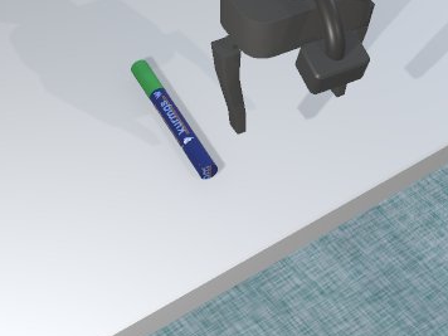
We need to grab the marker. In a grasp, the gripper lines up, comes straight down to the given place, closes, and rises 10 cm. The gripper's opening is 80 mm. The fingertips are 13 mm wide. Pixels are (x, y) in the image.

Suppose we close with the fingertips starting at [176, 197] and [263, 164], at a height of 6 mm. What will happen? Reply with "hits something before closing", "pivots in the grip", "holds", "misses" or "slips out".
misses
